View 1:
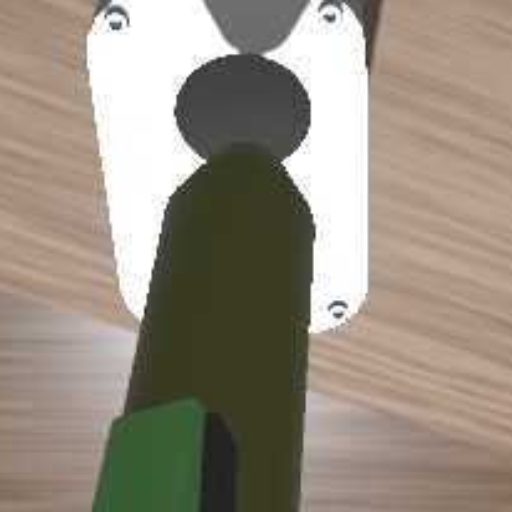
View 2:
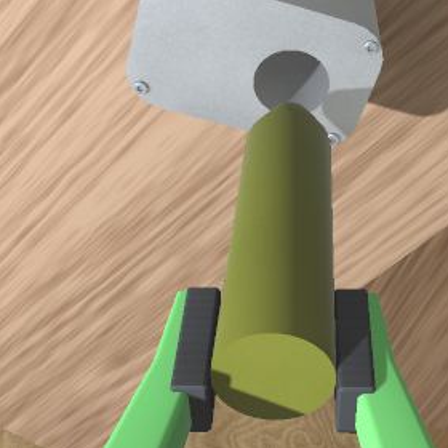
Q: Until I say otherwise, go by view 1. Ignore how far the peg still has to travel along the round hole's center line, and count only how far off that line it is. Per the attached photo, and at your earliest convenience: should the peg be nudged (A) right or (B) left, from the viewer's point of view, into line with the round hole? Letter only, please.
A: B

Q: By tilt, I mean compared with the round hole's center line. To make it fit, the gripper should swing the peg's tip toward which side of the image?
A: Left

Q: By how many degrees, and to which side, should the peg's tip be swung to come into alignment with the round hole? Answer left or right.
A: 2.3 degrees, left

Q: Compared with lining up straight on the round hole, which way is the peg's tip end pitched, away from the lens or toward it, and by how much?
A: Toward the lens, 1.6°
